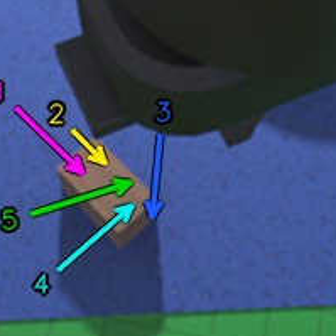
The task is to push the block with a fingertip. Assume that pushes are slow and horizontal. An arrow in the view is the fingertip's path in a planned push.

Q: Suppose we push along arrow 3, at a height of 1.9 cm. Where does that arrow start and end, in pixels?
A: From (160, 135) to (152, 216)

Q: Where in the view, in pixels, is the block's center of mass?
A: (107, 192)

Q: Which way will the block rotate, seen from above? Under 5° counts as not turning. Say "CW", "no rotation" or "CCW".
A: CW
